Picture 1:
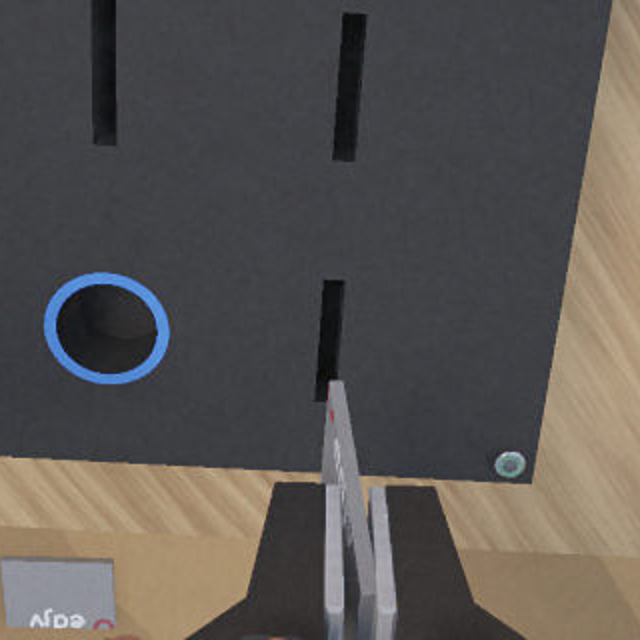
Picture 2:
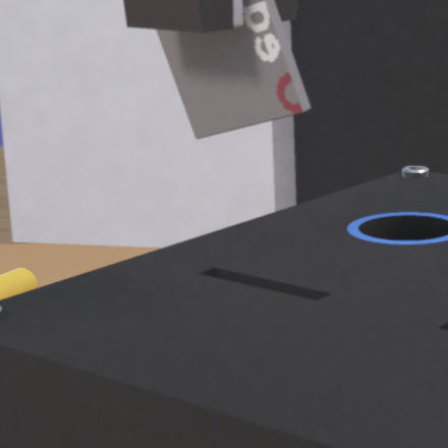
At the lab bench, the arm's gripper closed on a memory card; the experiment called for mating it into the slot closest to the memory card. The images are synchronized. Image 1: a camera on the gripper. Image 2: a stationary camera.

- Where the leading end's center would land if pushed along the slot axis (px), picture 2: (258, 282)
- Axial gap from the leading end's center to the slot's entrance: 26.6 mm
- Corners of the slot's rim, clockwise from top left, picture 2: (197, 273), (214, 267), (332, 293), (316, 300)
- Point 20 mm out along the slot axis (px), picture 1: (329, 403)
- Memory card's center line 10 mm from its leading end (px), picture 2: (230, 65)
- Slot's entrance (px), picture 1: (329, 342)
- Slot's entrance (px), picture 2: (263, 283)
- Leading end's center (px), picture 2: (251, 124)
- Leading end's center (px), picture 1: (331, 432)
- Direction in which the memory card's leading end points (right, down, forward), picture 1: [-0.13, -0.54, 0.83]
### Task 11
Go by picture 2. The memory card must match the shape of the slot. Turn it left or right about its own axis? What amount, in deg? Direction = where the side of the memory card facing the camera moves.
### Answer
Left, 1°
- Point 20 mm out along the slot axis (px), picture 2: (258, 165)
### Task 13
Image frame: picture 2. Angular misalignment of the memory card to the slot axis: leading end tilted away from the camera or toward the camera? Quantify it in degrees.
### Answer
Toward, 5°
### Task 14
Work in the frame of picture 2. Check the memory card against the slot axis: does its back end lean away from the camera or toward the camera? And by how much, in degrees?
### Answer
Away, 5°
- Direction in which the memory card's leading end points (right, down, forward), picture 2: [0.31, 0.93, 0.22]
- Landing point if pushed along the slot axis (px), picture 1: (330, 346)
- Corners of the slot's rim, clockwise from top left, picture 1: (323, 279), (345, 280), (335, 403), (314, 401)
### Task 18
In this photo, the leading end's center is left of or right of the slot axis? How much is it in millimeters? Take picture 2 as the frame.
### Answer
Left, 0.8 mm
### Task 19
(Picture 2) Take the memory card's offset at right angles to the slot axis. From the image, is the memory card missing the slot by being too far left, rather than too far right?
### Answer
Yes
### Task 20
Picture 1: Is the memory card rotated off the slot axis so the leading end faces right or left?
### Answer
Left
